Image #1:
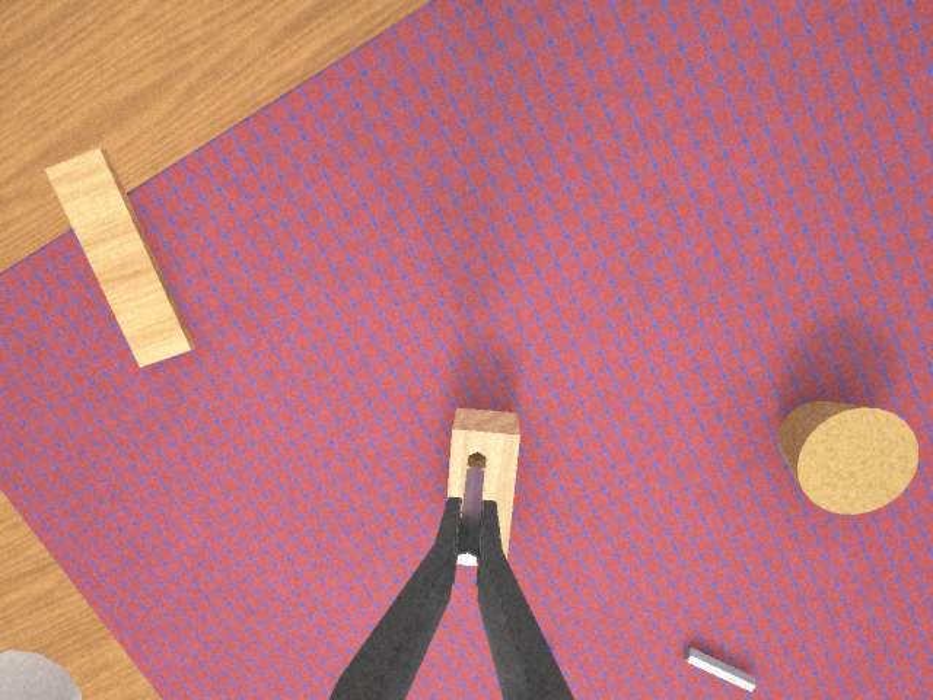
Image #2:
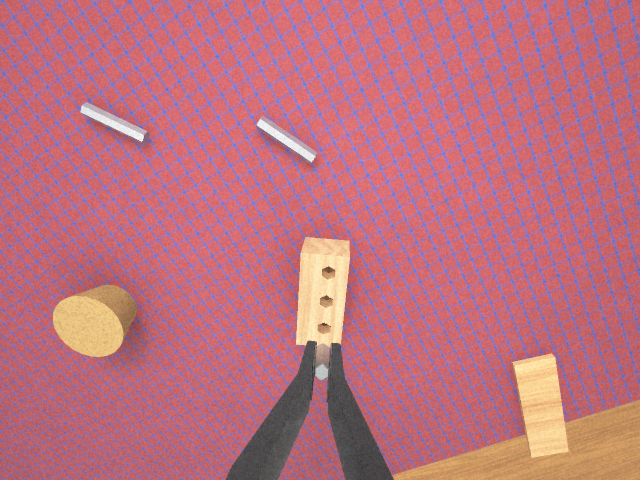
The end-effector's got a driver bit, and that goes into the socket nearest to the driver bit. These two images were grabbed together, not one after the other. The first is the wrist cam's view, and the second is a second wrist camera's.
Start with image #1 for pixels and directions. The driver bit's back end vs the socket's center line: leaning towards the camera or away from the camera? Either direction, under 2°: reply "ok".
Away
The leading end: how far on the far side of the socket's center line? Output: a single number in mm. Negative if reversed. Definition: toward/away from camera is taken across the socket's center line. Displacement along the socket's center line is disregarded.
-3
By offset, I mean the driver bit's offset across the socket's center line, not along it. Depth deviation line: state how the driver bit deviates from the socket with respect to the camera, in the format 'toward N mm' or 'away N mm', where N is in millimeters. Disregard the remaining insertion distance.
toward 3 mm
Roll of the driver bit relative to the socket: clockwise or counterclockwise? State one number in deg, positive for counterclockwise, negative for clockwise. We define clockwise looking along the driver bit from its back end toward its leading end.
0
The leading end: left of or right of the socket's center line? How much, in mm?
0 mm
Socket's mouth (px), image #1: (476, 461)
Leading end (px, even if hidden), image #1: (475, 472)
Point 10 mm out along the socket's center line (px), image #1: (476, 472)
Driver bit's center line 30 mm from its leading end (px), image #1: (468, 539)
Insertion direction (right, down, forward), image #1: [0.05, -0.23, 0.97]
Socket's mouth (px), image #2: (323, 328)
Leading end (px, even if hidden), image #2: (322, 349)
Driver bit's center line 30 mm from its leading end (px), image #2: (321, 367)
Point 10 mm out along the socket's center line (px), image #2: (323, 338)
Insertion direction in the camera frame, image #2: [0.06, -0.35, 0.93]
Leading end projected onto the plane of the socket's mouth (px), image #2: (324, 333)
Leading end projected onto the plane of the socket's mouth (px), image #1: (476, 455)
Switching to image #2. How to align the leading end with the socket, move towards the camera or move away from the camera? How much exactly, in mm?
Towards, 3 mm
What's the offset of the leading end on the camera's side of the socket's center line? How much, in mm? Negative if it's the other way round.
-3
